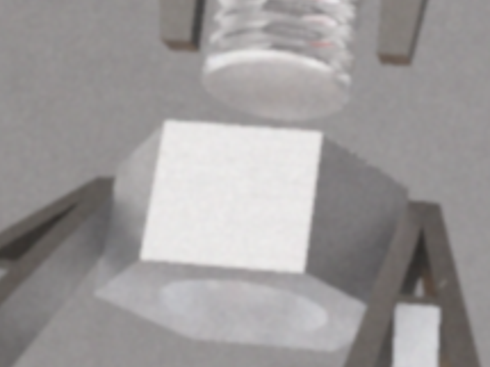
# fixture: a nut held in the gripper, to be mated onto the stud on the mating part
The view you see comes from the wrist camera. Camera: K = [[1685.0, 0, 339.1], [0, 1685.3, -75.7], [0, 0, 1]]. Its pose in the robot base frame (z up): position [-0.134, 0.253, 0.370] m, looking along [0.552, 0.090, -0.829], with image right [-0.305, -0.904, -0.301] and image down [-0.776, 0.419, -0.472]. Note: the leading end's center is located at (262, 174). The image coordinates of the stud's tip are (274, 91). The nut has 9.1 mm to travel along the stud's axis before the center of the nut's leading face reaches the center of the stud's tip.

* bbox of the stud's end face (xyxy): [204, 61, 344, 119]
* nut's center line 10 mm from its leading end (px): (247, 271)
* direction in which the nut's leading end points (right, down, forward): [0.12, -0.87, 0.48]
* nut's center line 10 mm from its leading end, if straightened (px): (247, 271)
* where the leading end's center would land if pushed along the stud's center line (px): (274, 91)

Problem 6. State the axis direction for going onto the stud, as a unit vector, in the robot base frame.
[0.90, -0.43, -0.03]

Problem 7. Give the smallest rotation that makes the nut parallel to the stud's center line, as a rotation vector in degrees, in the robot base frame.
[0, 0, 0]
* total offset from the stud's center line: 0.0 mm
